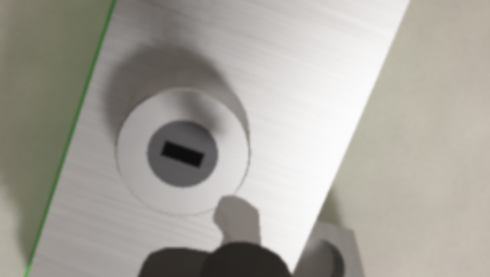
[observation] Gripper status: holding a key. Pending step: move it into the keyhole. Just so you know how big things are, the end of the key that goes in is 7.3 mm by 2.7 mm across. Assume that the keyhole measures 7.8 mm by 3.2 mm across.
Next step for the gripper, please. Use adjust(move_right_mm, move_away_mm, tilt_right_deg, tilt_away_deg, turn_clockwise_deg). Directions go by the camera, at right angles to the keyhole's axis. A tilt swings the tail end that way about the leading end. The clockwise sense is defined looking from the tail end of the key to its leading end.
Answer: adjust(-9.9, -2.4, 0, 3, -2)
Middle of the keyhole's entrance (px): (182,154)
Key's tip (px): (235,203)
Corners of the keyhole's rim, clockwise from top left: (165,139), (205,153), (199,168), (159,155)
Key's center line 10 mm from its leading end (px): (236,223)
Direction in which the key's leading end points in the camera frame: [0.01, -0.32, 0.95]
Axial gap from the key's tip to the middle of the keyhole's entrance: 16.8 mm
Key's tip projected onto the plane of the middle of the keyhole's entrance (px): (235,169)
